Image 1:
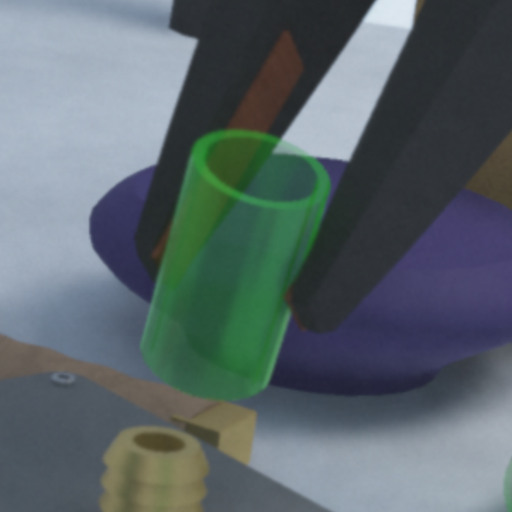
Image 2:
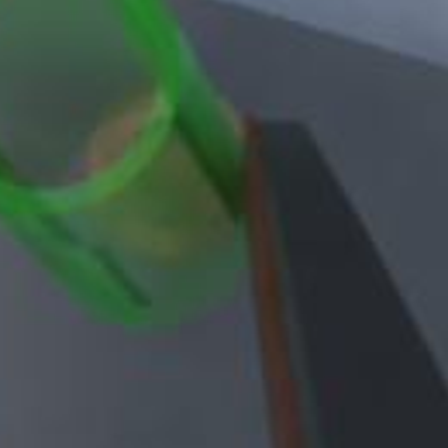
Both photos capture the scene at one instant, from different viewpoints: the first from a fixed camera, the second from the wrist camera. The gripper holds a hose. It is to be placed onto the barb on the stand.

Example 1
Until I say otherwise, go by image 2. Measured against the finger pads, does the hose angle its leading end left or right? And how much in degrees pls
Right, 14°

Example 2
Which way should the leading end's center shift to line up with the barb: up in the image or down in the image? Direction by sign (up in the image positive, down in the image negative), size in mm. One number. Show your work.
Leading end at [148, 206], barb at [173, 159]
Gap along the axis ≈ 11.2 mm
Pushed straight on, it lands at [143, 222]
Its miss has a component of 63.4 px down in the image
Scale that way ≈ 12.74 px/mm
Offset = 63.4 / 12.74 = 5.0 mm
Final answer: 5.0

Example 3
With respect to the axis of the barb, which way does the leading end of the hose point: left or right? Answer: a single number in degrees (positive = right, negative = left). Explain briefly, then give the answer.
Leading end at [148, 206]
20 mm back along its center line: [87, 123]
If it were straight, that would be at [159, 171]
The difference has a component of 70.7 px left
At about 14.32 px/mm, that's 70.7 / 14.32 = 4.9 mm
Its back end leans asin(4.9 / 20) = 14° that way, so its leading end points right
Final answer: 14

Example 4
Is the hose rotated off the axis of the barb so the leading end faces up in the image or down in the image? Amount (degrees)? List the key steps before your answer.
Leading end at [148, 206]
20 mm back along its center line: [87, 123]
If it were straight, that would be at [159, 171]
The difference has a component of 49.4 px up in the image
At about 15.16 px/mm, that's 49.4 / 15.16 = 3.3 mm
Its back end leans asin(3.3 / 20) = 9° that way, so its leading end points down in the image
Final answer: Down, 9°
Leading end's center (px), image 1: [205, 360]
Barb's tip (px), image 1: [159, 442]
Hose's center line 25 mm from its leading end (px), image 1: [251, 202]
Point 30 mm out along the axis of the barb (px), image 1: [185, 225]
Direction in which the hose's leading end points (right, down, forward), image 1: [-0.23, 0.74, 0.63]
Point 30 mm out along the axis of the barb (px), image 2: [192, 98]
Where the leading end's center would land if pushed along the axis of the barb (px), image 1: [195, 438]

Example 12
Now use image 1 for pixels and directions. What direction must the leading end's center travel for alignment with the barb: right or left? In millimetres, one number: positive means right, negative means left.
-4.8

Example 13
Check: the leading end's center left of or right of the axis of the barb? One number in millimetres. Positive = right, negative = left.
4.8
